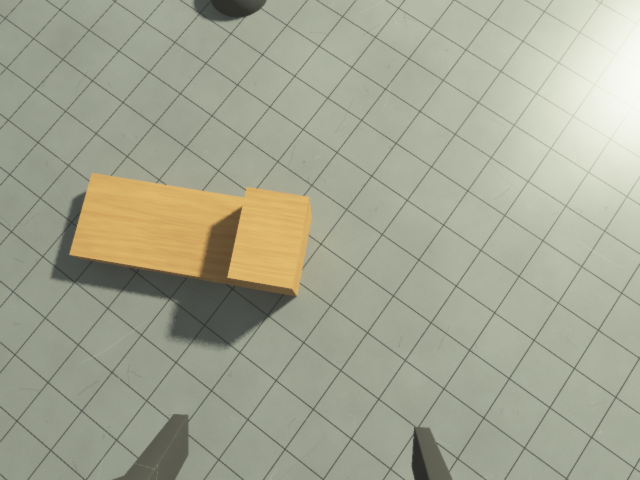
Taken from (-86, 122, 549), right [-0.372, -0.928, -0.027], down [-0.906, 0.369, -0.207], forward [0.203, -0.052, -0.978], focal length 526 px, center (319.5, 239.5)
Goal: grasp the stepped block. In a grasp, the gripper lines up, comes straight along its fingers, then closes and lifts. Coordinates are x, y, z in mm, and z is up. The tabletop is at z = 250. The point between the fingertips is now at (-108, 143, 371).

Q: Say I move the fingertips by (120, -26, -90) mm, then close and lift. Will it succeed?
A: No.

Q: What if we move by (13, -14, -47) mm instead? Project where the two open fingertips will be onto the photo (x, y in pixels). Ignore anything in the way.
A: (241, 374) and (415, 383)

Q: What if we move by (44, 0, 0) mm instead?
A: (147, 308) and (359, 318)
